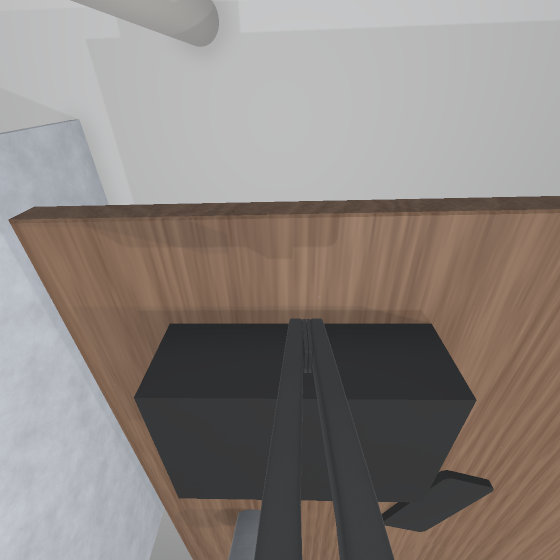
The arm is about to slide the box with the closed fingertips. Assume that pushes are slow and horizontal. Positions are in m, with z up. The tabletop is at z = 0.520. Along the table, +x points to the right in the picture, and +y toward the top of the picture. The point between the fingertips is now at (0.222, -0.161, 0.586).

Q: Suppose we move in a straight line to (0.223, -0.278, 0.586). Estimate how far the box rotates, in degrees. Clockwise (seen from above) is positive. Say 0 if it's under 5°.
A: 0

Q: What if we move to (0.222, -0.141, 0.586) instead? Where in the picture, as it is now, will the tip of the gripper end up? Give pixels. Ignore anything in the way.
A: (307, 300)

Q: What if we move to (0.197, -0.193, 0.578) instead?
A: (262, 358)

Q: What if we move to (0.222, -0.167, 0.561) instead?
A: (303, 309)

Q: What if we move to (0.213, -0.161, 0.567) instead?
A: (288, 307)

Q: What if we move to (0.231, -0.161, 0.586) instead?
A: (320, 329)

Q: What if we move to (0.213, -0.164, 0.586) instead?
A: (287, 332)

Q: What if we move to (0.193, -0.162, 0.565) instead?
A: (256, 306)
